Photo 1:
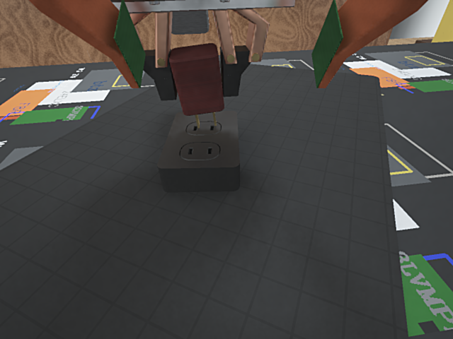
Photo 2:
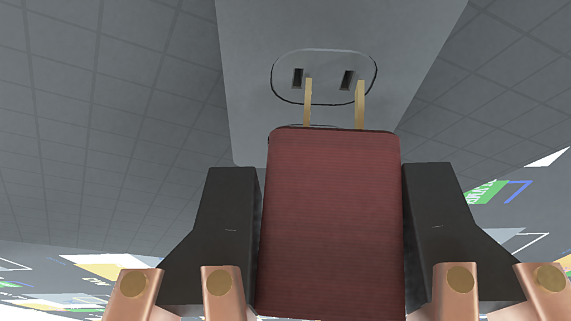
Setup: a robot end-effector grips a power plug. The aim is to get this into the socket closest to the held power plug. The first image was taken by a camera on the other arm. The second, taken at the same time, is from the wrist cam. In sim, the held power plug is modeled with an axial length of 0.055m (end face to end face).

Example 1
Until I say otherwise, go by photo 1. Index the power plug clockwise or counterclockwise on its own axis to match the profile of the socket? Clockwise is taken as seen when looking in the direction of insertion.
Clockwise

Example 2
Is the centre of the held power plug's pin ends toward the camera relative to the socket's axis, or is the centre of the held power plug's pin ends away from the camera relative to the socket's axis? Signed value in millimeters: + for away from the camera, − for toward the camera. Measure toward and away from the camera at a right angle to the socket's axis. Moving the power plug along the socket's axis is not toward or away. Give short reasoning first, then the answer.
Photo 1: leading end at (207, 124), socket at (203, 127)
Photo 2: leading end at (334, 84), socket at (322, 79)
Let g be the gap along the axis, d the offset away from photo 1's camera, and s the offset to the right in photo 1
s ≈ 2.7 mm
In photo 1 it looks 2.2 mm out along the axis: 0.88 g + 0.47 d = 2.2
In photo 2 it looks 1.3 mm out along the axis: 0.76 g - 0.65 d + 0.05 s = 1.3
Solving: g = 2.1 mm, d = 0.7 mm
Final answer: 0.7

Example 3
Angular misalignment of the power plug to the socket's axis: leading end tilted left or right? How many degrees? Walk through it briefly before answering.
Leading end at (207, 124)
50 mm back along its center line: (194, 59)
If it were straight, that would be at (201, 54)
The difference has a component of 6.7 px left
At about 1.61 px/mm, that's 6.7 / 1.61 = 4.2 mm
Its tail end leans asin(4.2 / 50) = 5° that way, so its leading end points right
Final answer: 5 degrees right

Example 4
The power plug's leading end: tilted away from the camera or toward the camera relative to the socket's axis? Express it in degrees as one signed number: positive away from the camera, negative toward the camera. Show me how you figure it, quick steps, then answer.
If it were straight, the power plug would be seen about 62° from end-on
It's seen about 53° from end-on
Its tail end leans 62 - 53 = 9° toward the camera, so its leading end points away from the camera
Final answer: 9

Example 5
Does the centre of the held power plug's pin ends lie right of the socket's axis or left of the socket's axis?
Right

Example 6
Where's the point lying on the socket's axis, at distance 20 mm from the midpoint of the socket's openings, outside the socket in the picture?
(201, 102)

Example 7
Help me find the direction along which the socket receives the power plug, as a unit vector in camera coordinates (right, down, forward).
[0.02, 0.79, 0.62]

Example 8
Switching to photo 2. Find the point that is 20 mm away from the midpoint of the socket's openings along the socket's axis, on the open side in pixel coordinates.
(327, 146)

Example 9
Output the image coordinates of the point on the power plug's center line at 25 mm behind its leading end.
(330, 179)

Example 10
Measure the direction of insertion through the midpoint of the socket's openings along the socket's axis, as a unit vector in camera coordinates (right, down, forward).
[0.00, -0.88, 0.48]

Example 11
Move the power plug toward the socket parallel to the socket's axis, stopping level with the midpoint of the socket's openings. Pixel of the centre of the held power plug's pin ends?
(333, 77)

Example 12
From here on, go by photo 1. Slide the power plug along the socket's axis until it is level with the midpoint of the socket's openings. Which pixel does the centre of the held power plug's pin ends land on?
(207, 127)

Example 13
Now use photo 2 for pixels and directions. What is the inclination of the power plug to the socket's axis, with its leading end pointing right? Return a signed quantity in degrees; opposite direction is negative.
6

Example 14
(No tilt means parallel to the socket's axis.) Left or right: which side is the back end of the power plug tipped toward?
Left
